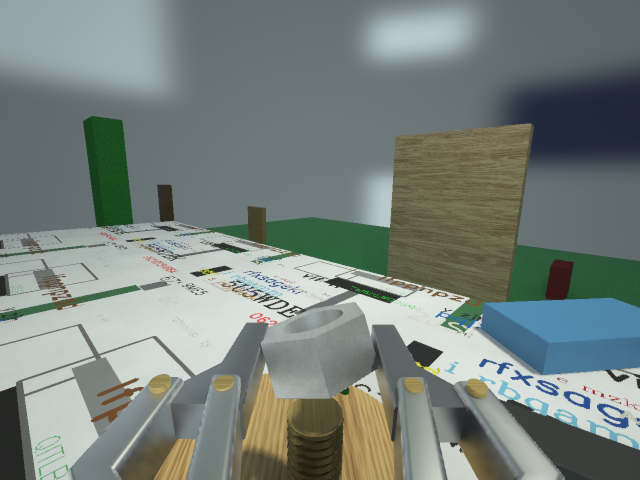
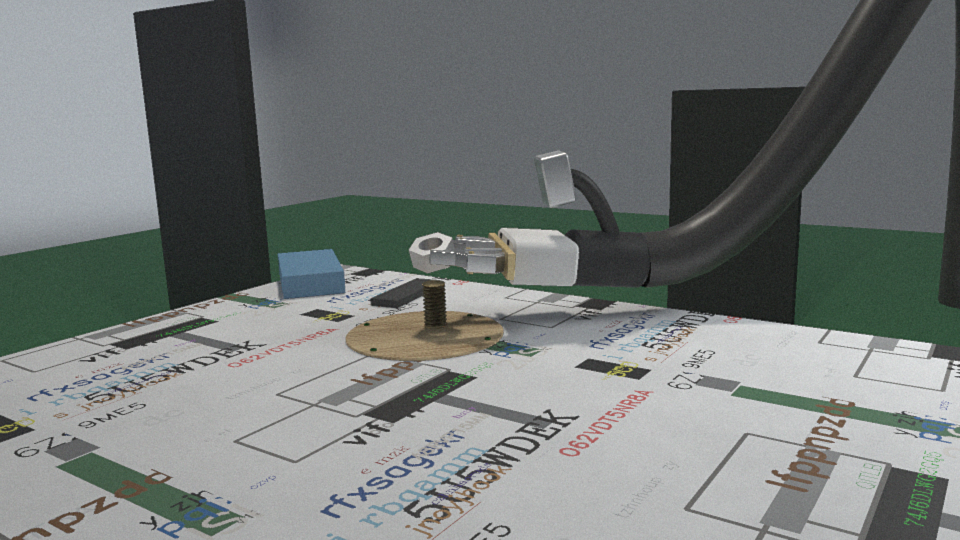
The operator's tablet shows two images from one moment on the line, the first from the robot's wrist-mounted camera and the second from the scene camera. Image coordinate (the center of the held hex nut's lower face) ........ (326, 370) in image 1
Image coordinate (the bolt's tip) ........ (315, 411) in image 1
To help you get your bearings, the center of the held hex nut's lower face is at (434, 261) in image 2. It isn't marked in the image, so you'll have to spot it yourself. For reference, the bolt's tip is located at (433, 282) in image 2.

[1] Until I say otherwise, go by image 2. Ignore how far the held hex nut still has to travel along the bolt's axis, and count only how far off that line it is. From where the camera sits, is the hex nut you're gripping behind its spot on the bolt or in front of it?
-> Behind
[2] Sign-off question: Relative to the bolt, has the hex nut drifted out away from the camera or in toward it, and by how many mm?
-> Out away from the camera, 3.6 mm
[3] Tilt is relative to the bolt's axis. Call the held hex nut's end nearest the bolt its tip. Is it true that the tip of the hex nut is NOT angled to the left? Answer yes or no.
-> yes
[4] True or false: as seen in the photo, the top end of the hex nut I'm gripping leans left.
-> True
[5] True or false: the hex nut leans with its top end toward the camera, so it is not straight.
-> True
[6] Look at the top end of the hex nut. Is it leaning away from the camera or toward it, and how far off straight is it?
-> Toward the camera, 17.8 degrees
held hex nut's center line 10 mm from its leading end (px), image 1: (318, 341)
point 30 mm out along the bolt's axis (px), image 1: (316, 331)
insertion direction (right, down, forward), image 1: [-0.02, 0.98, 0.19]
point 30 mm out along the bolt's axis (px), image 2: (432, 247)
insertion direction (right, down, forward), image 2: [0.03, 0.97, 0.22]
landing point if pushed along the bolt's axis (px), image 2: (435, 281)
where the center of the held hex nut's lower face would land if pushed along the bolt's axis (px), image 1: (325, 415)
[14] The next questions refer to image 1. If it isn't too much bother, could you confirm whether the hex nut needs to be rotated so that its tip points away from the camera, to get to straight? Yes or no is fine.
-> Yes
